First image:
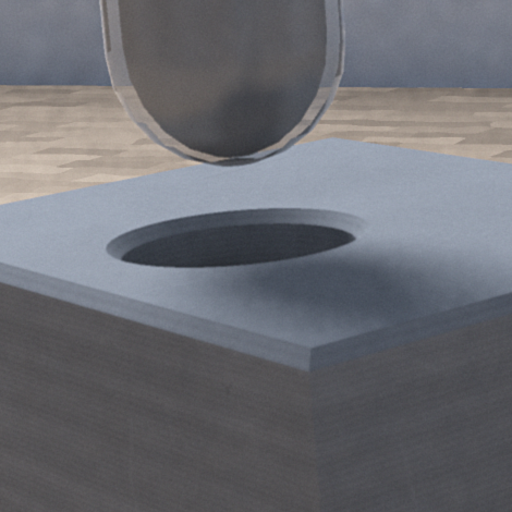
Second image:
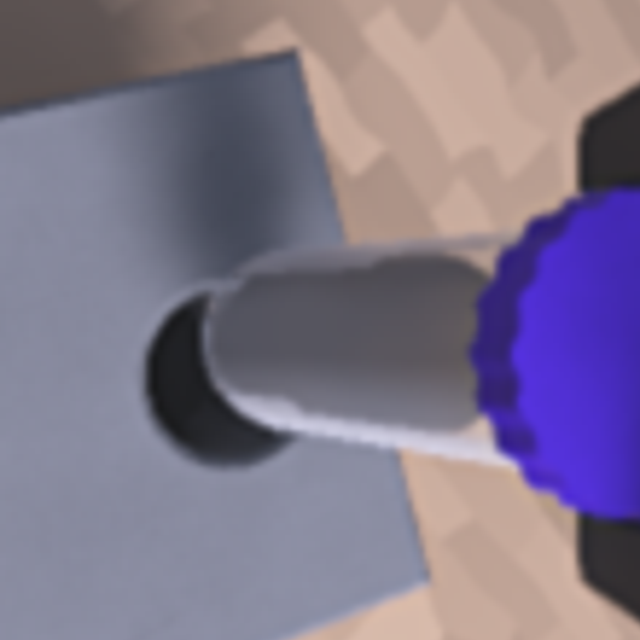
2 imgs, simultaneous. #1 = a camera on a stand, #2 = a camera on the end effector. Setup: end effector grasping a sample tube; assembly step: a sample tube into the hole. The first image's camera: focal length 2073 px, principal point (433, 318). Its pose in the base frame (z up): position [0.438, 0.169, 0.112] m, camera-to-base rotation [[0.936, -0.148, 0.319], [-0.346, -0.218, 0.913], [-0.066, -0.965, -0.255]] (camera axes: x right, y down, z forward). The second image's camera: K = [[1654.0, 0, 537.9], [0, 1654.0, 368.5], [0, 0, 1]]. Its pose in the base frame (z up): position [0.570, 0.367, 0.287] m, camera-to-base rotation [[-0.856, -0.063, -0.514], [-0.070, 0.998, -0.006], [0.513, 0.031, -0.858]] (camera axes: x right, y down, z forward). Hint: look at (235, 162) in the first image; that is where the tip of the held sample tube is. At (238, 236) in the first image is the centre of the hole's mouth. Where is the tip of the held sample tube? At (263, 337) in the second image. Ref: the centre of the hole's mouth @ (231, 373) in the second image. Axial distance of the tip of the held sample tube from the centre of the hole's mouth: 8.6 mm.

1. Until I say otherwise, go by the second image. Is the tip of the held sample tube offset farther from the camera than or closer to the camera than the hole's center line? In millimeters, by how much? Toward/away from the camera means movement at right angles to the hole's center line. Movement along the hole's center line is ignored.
farther, 1 mm
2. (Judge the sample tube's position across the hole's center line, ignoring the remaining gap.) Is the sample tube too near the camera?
No
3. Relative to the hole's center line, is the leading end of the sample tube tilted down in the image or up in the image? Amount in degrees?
0 degrees
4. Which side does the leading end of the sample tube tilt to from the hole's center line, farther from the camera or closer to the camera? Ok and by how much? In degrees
0 degrees
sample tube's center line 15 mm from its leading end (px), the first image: (222, 8)
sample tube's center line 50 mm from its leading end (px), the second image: (429, 344)
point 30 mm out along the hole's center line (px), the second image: (317, 381)
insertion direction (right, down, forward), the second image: [-0.51, -0.03, 0.86]
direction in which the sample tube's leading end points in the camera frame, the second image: [-0.51, -0.03, 0.86]
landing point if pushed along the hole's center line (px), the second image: (240, 336)
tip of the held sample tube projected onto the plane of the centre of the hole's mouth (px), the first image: (243, 247)
